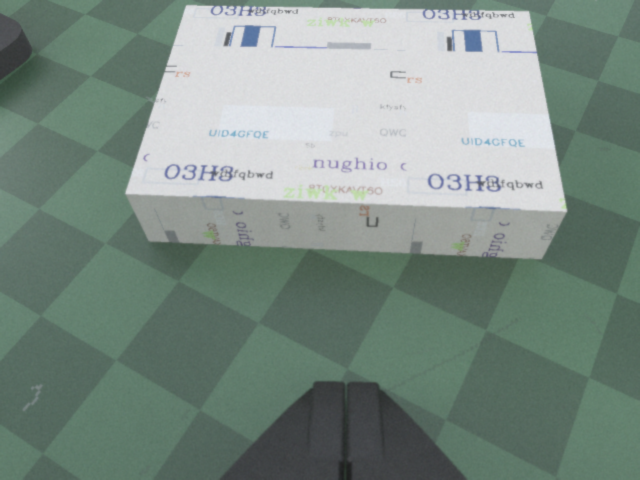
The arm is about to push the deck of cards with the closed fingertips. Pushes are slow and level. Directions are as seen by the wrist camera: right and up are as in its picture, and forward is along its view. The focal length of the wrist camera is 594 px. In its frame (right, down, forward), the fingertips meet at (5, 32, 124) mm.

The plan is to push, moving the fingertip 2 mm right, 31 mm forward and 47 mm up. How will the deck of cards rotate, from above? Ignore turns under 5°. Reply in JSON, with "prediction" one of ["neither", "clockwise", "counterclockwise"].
{"prediction": "neither"}

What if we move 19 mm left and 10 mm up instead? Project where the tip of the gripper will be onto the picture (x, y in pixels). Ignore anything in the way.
(255, 349)
